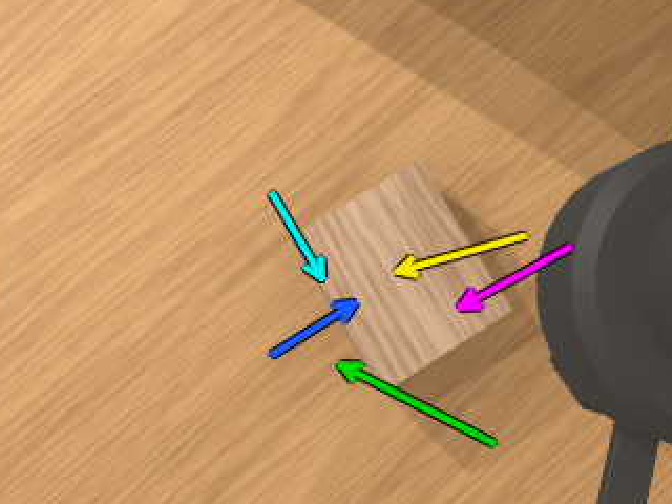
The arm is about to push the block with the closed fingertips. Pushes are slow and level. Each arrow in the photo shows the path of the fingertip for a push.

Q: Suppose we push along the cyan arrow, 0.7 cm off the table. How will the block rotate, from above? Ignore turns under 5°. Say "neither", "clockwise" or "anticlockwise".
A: anticlockwise
